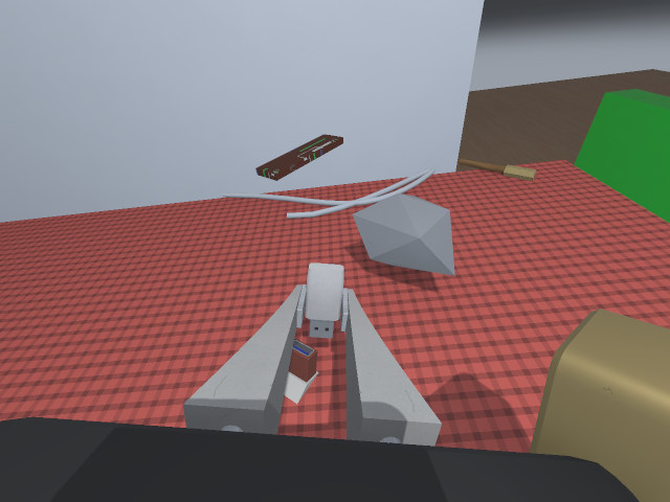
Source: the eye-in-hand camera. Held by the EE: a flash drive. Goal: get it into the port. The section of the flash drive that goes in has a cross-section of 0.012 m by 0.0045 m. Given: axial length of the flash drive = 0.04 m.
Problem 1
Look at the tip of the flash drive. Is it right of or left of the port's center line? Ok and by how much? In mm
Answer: Right, 10 mm
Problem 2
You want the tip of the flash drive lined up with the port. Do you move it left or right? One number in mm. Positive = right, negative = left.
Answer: -10
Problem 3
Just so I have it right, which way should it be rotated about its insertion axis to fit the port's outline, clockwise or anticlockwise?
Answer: Clockwise
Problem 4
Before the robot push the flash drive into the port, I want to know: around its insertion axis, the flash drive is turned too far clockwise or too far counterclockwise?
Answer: Too far counterclockwise
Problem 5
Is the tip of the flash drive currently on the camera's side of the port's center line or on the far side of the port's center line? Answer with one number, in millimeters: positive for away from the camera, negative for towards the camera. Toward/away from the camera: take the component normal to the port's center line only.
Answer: +4
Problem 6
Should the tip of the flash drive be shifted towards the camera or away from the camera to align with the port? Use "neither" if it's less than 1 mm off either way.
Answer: Towards
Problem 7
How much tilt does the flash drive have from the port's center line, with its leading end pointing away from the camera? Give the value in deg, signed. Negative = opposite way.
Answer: 0
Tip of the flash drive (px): x=321, y=335
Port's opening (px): x=301, y=347
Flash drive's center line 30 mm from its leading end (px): x=324, y=285
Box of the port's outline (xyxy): [288, 340, 313, 355]
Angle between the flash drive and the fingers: 90 degrees
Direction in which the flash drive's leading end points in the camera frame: [-0.08, 0.92, 0.38]
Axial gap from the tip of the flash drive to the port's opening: 6 mm
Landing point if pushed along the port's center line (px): x=320, y=343
